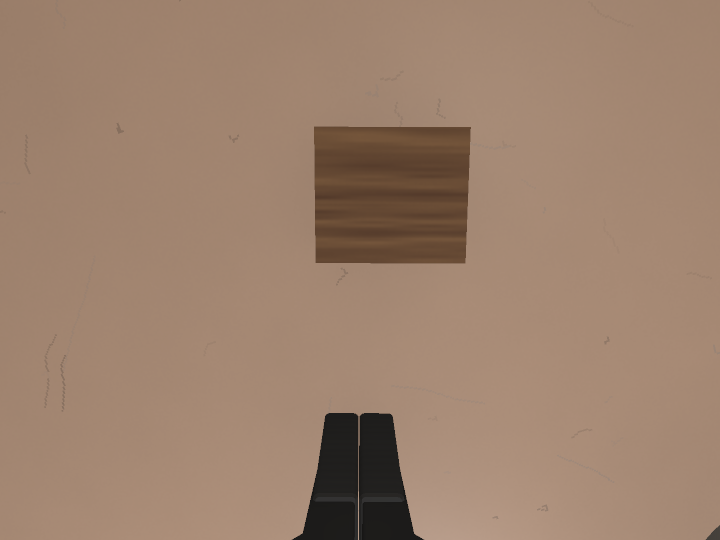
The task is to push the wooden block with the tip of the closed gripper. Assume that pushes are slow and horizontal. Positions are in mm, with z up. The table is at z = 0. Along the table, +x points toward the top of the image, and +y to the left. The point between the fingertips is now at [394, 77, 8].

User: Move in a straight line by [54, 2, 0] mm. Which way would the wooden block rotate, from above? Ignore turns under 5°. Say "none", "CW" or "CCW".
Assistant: CW
